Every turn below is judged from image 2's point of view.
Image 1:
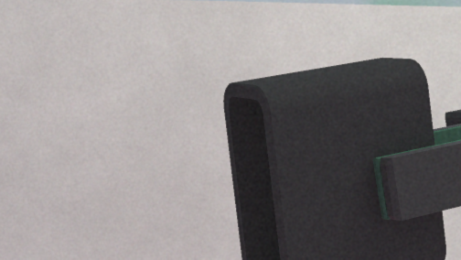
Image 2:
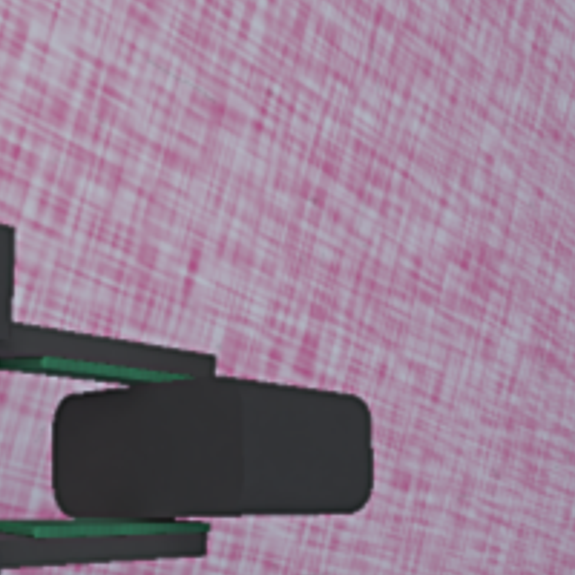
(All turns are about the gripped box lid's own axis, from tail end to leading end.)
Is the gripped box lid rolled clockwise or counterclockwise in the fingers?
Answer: Counterclockwise

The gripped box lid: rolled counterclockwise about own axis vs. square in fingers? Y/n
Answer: Yes

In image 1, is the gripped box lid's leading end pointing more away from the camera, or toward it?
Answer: Toward
